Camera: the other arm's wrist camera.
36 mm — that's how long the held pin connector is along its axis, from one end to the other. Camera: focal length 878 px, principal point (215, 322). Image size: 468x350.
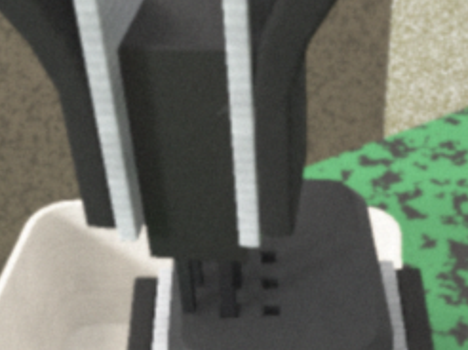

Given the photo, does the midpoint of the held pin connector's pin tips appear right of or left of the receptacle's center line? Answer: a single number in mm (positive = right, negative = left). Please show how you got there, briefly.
Tip at (216, 283), receptacle at (249, 282)
Gap along the axis ≈ 0.1 mm
Pushed straight in, it lands at (216, 284)
Its miss has a component of 33.4 px left
Scale that way ≈ 7.79 px/mm
Offset = 33.4 / 7.79 = 4.3 mm
Answer: -4.3
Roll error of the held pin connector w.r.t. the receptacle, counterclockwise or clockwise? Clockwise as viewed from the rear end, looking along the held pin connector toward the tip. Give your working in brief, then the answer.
Across its tip, its midline runs from (191, 282) to (241, 285)
Matched to the receptacle, that would run from (190, 285) to (242, 282)
So it's rolled about 9° clockwise
Answer: Clockwise
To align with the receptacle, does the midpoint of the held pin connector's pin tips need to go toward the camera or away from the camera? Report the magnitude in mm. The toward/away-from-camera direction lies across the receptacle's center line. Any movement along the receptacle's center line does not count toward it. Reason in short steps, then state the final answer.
Tip at (216, 283), receptacle at (249, 282)
Gap along the axis ≈ 0.1 mm
Pushed straight in, it lands at (216, 284)
Its miss has a component of 0.9 px away from the camera
Scale that way ≈ 5.09 px/mm
Offset = 0.9 / 5.09 = 0.2 mm
Answer: Toward, 0.2 mm
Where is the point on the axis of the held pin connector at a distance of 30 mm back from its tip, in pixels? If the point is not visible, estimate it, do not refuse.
(195, 68)
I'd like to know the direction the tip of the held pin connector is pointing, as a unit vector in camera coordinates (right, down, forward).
[0.07, 0.72, 0.68]
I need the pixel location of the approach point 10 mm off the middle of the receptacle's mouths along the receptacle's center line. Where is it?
(245, 220)
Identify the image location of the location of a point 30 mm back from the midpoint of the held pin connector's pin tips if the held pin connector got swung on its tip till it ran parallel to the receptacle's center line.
(195, 68)
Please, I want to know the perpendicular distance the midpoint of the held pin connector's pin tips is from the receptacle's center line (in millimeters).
4.3 mm
